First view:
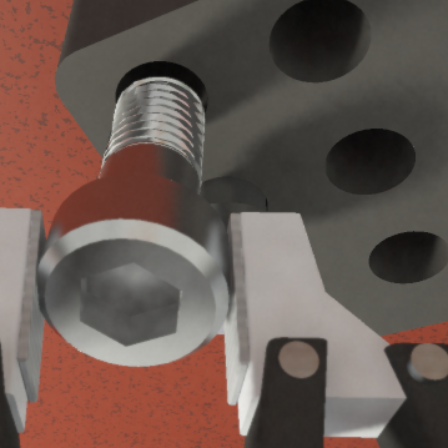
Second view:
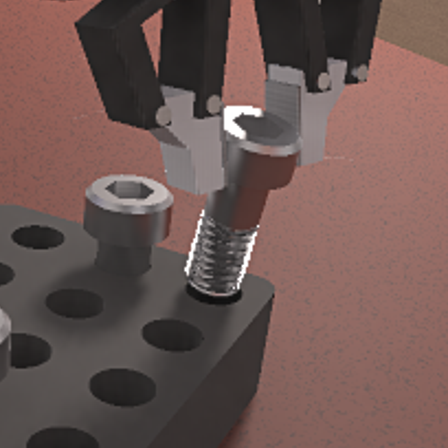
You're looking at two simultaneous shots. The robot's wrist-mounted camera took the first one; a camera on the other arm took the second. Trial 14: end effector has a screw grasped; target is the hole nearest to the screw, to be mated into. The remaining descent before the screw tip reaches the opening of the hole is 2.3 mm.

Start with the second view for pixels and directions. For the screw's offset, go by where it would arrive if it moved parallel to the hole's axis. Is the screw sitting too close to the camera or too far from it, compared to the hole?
Too far
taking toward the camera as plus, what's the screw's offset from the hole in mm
-1.1 mm
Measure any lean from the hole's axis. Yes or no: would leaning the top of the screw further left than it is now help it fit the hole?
yes
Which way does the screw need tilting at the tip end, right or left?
Right
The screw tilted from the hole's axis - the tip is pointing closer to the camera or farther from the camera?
farther
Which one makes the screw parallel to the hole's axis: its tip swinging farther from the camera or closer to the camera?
closer
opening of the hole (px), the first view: (161, 100)
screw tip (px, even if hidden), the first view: (160, 115)
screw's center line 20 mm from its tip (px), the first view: (150, 178)
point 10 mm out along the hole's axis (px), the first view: (158, 137)
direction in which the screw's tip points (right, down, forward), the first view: [0.09, -0.60, 0.79]
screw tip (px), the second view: (211, 281)
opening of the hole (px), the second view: (214, 290)
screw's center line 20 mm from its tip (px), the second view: (229, 221)
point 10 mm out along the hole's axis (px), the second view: (218, 259)
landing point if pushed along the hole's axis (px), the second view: (210, 288)
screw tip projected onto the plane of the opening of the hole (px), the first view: (161, 107)
